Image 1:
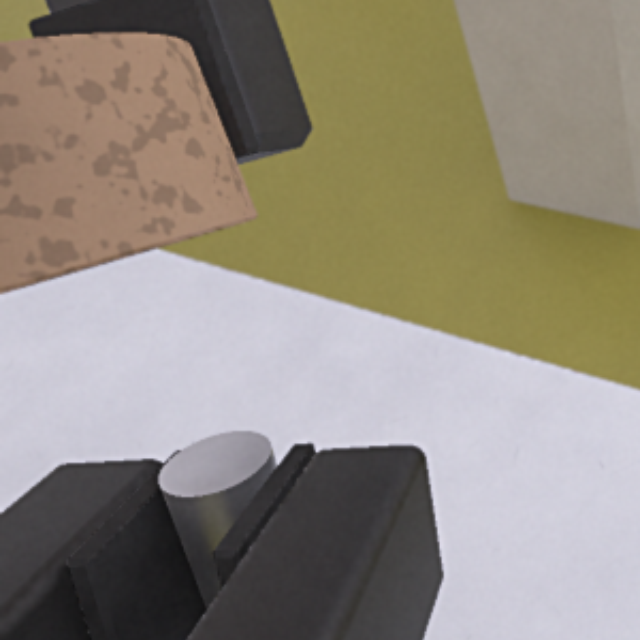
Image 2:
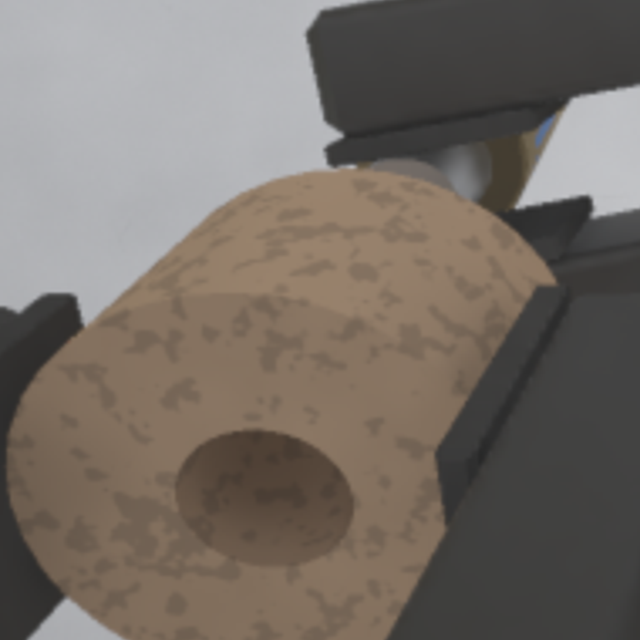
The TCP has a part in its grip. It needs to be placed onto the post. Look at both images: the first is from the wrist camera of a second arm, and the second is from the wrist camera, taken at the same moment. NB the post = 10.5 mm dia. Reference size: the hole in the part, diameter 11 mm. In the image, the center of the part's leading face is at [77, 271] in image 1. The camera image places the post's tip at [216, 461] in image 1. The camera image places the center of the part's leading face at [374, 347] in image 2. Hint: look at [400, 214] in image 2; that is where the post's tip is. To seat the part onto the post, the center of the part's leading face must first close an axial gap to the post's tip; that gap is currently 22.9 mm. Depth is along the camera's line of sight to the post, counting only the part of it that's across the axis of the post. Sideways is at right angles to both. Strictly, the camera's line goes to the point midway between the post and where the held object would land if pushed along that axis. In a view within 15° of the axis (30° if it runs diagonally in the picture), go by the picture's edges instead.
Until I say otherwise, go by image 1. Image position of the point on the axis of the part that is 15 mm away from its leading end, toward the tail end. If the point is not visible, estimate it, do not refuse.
[6, 110]
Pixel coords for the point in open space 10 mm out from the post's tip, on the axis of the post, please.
[189, 381]
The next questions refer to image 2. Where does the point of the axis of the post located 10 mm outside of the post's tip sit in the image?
[379, 238]
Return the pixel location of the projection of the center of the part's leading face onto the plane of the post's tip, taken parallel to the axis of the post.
[423, 273]
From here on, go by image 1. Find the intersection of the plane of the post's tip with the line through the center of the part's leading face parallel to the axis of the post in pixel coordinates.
[153, 470]
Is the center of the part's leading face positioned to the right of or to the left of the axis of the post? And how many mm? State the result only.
left, 5 mm
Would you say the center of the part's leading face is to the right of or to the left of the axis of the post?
left
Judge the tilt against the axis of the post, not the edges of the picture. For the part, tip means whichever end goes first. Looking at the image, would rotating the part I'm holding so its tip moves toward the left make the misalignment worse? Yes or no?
No
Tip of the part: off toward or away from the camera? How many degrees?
Toward, 20°
